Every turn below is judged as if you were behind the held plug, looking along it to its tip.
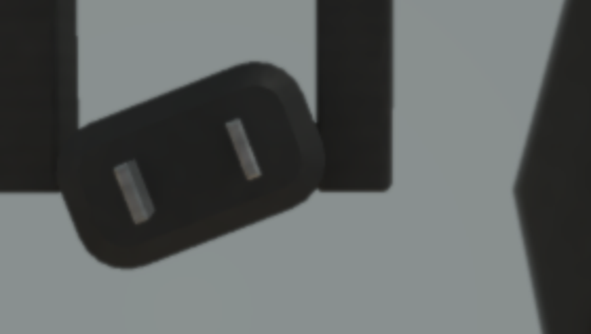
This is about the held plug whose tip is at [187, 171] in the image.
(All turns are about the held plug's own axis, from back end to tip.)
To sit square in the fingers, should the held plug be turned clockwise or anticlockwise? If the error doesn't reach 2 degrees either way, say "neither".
Anticlockwise
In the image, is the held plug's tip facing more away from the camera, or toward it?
Toward
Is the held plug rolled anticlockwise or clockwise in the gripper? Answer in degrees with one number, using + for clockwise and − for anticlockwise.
21
